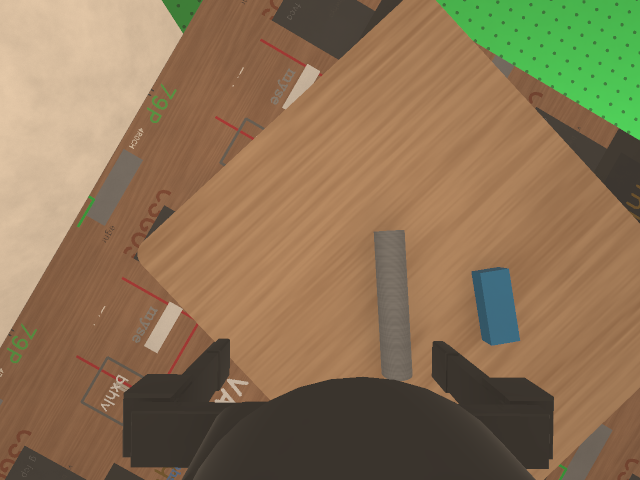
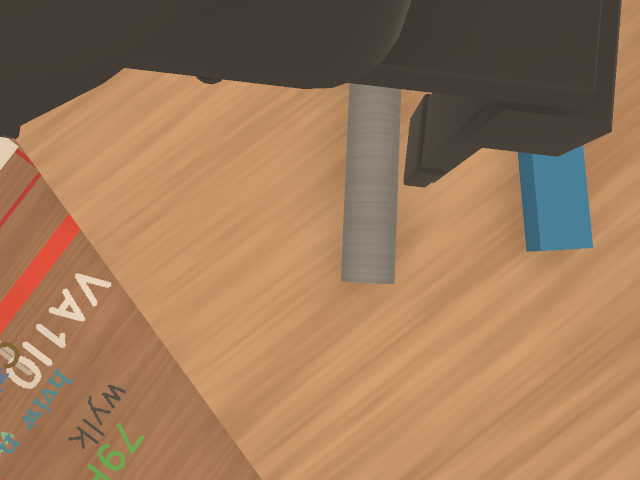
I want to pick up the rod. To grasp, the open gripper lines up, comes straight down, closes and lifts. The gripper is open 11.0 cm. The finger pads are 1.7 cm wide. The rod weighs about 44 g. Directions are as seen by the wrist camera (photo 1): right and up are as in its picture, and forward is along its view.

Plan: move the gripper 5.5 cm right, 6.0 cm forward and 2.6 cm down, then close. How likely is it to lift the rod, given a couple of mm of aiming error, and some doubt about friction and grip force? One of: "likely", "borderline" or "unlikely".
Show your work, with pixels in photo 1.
Open fingertips: [328, 357] and [471, 359]
Their height above the table: 2.0 cm
Way in: clear.
The fingers overlap it by 0.4 cm from their tips.
They meet a corner or a slope.
That's too steep for friction to hold.
Answer: unlikely
